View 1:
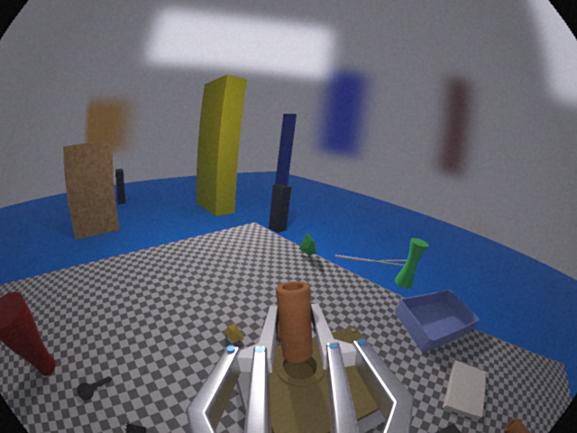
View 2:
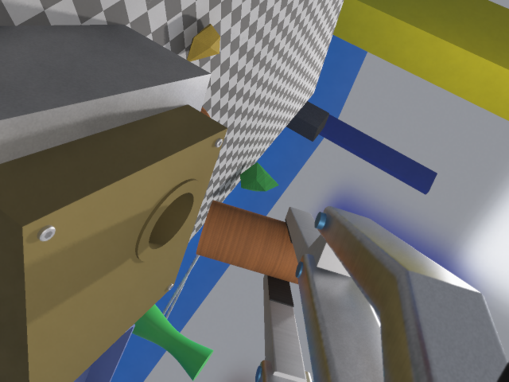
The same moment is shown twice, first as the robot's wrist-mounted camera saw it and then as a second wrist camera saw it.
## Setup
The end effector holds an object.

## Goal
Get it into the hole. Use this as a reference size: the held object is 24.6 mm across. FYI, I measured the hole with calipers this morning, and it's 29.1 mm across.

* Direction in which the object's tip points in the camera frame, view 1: [0.07, 1.00, 0.02]
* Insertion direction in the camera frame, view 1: [-0.12, 0.94, 0.33]
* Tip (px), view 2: (204, 226)
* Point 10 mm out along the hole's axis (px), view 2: (190, 233)
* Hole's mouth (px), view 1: (300, 365)
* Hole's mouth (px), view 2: (172, 221)
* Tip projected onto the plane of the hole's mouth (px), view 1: (295, 360)
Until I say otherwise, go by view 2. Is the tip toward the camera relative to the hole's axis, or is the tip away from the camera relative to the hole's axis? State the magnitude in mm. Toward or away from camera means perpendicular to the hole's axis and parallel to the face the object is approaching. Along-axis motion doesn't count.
Away, 3 mm
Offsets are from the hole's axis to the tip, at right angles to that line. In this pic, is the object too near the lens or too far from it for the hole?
Too far
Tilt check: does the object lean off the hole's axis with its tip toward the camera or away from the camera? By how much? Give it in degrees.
Toward, 12°
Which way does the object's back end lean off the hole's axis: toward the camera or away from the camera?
Away
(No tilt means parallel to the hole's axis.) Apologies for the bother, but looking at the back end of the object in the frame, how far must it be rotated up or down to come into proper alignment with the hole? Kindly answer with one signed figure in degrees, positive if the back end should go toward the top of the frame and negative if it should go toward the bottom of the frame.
-18°
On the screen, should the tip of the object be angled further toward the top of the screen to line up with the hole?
Yes
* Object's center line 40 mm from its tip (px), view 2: (291, 252)
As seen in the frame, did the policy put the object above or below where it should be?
Above
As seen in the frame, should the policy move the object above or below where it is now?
Below
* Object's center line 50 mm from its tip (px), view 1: (293, 299)
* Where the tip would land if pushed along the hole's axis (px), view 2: (182, 211)
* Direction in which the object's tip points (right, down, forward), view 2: [-0.95, -0.29, -0.05]
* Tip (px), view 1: (297, 352)
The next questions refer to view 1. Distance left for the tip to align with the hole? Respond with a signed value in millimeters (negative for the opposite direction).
-5
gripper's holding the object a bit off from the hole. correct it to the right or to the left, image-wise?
to the right
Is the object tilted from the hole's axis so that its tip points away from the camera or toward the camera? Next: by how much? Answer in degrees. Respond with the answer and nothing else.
Toward, 15°
